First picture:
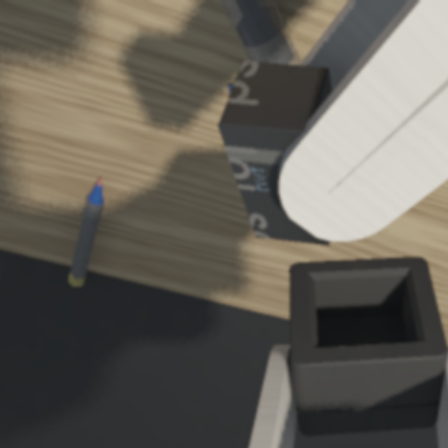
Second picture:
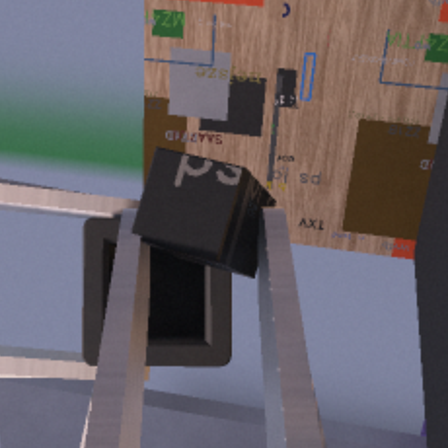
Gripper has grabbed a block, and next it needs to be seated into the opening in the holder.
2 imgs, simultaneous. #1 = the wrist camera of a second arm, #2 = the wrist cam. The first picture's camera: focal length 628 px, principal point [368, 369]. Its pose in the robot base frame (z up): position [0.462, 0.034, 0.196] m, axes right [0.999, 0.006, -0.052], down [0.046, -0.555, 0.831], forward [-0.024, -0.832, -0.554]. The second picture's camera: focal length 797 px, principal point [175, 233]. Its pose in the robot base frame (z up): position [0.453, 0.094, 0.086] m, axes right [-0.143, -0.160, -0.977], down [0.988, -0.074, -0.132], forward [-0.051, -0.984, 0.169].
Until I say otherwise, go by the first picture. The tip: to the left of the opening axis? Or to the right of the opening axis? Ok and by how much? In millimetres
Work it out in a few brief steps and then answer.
Tip at [301, 213], opening at [364, 305]
Gap along the axis ≈ 12.9 mm
Pushed straight in, it lands at [305, 263]
Its miss has a component of 57.2 px left
Scale that way ≈ 4.78 px/mm
Offset = 57.2 / 4.78 = 12.0 mm
So: Left, 12.0 mm

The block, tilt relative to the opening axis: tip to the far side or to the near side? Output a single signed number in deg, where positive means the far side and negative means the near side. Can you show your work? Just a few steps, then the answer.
If it were straight, the block would be seen about 55° from end-on
It's seen about 41° from end-on
Its rear end leans 55 - 41 = 14° to the near side, so its tip points to the far side
So: 14

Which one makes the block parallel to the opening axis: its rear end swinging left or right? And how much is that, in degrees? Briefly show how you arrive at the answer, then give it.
Tip at [301, 213]
20 mm back along its center line: [283, 136]
If it were straight, that would be at [293, 117]
The difference has a component of 9.5 px left
At about 5.77 px/mm, that's 9.5 / 5.77 = 1.6 mm
Its rear end leans asin(1.6 / 20) = 5° that way, so its tip points right
So: Right, 5 degrees

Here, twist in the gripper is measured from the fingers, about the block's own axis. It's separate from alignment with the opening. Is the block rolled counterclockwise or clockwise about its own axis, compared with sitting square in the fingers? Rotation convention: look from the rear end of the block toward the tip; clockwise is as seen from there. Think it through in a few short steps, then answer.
Across its tip, its midline runs from [265, 209] to [337, 217]
Square in the fingers, that would run from [264, 217] to [337, 208]
So it's rolled about 17° clockwise
So: Clockwise

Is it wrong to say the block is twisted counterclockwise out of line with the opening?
Yes

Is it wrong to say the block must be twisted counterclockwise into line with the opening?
No

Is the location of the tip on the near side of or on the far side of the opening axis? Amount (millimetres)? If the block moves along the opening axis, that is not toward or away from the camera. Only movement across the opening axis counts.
Far side, 13.7 mm

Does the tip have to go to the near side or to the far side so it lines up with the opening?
Near side
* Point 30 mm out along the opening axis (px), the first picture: [365, 173]
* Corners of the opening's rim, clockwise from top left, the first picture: [313, 276], [405, 271], [419, 337], [317, 343]
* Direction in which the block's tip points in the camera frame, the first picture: [0.05, 0.44, 0.90]
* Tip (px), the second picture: [227, 230]
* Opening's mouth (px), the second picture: [156, 291]
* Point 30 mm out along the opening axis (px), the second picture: [145, 294]
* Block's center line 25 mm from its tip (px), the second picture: [192, 206]
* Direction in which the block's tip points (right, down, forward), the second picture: [0.29, 0.14, 0.95]
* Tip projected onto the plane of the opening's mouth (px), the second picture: [226, 234]
